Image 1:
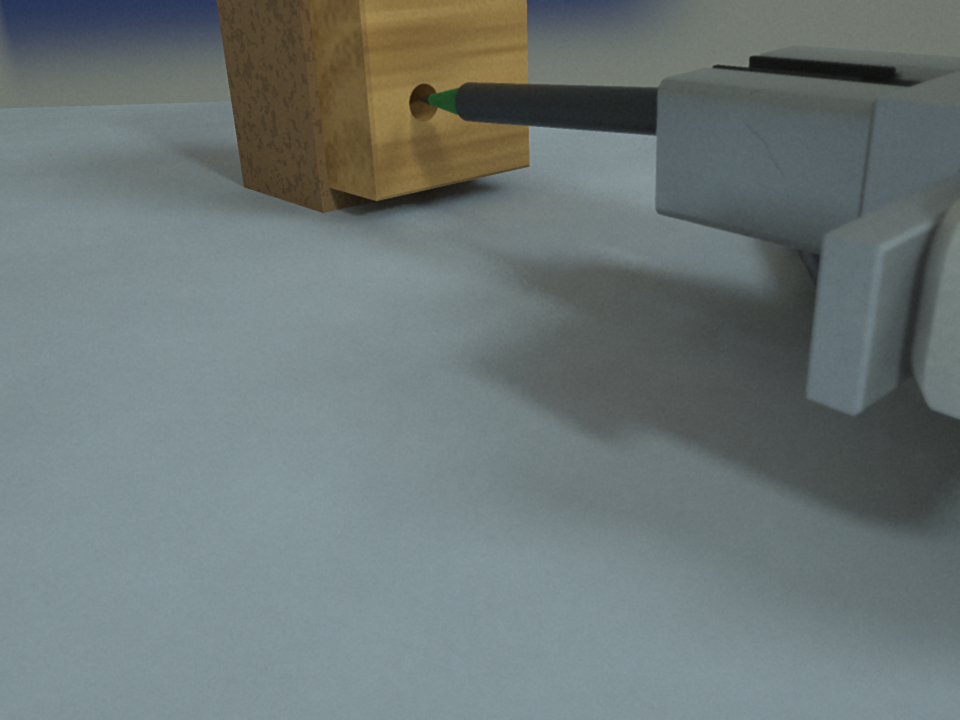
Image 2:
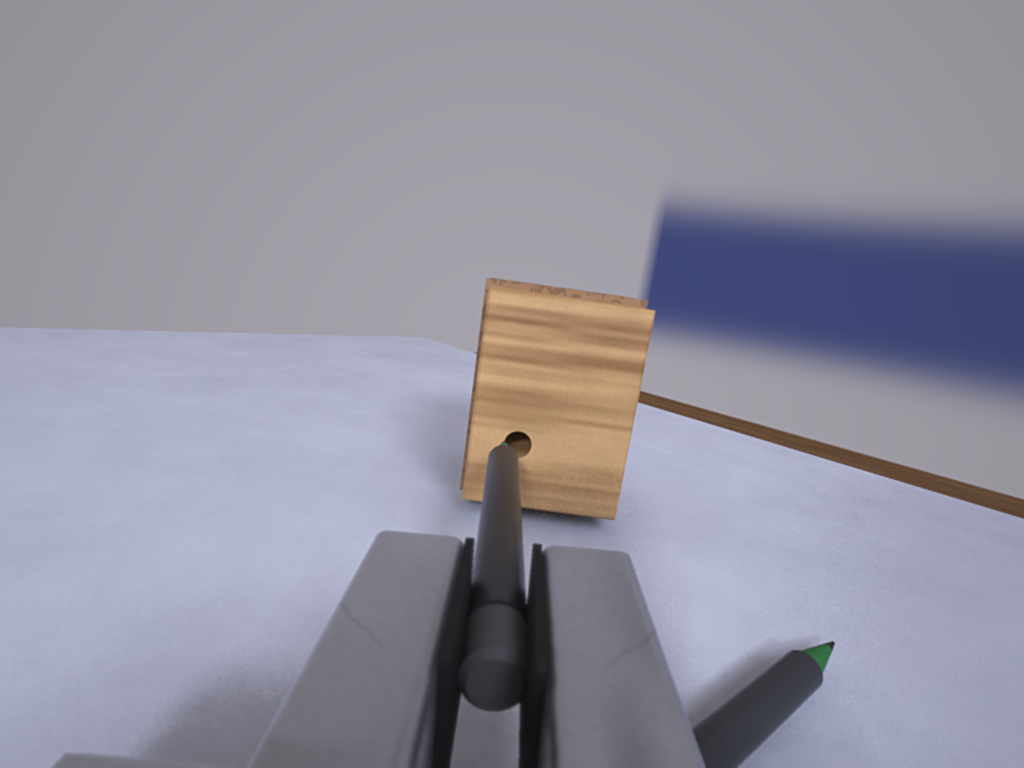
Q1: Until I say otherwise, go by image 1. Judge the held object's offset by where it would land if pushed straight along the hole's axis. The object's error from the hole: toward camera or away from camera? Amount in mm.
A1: Toward camera, 5.0 mm.
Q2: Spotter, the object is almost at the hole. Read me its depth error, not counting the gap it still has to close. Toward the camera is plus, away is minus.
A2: +5.0 mm
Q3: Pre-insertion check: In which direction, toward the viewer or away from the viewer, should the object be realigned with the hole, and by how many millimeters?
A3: Away from the viewer, 5.0 mm
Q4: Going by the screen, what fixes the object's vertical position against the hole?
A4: Bring it lower
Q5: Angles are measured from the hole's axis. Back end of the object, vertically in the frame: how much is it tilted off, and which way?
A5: 2.6°, up
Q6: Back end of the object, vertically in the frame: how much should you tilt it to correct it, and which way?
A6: 2.6°, down
